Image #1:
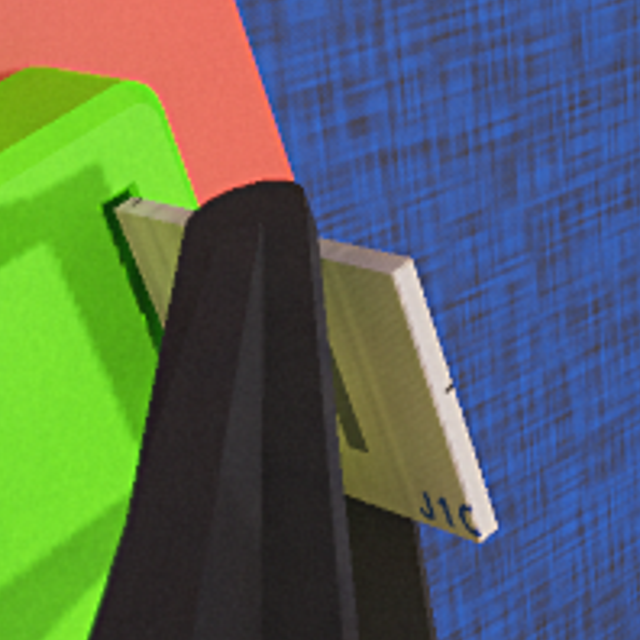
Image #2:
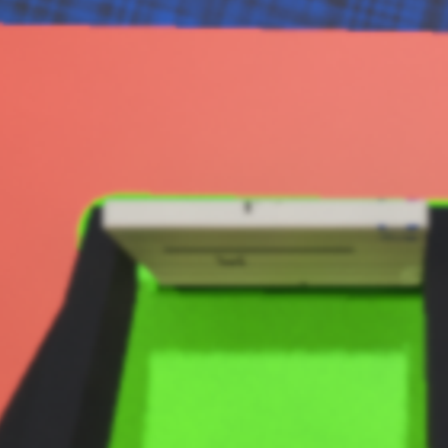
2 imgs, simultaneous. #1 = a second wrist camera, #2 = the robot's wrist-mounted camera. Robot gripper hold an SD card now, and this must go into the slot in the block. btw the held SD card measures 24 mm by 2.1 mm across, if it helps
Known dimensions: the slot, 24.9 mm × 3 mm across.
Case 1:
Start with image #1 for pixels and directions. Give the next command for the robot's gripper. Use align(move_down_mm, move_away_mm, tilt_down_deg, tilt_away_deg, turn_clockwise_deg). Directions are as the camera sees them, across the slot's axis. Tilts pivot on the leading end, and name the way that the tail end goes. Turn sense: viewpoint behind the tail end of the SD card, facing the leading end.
align(0.3, -0.2, 1, -1, 1)
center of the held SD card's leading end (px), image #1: [172, 324]
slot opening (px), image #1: [168, 326]
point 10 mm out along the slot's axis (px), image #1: [243, 350]
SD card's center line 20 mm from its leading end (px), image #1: [334, 373]
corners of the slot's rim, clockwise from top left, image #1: [104, 207], [132, 189], [226, 435], [201, 454]
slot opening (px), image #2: [290, 277]
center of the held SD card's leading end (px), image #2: [290, 273]
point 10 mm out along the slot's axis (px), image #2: [283, 264]
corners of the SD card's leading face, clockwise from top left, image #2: [161, 262], [419, 262], [419, 284], [161, 284]
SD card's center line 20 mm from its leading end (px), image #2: [276, 239]
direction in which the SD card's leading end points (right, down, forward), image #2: [0.00, 0.14, 0.99]
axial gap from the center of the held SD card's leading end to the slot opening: 0 mm
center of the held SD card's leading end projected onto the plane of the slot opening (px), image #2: [290, 273]
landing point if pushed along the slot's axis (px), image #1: [171, 324]
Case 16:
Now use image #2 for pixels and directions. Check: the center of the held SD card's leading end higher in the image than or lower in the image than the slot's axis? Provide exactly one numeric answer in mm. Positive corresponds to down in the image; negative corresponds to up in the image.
0
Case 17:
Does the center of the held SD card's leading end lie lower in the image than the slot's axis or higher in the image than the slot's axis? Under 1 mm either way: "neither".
neither
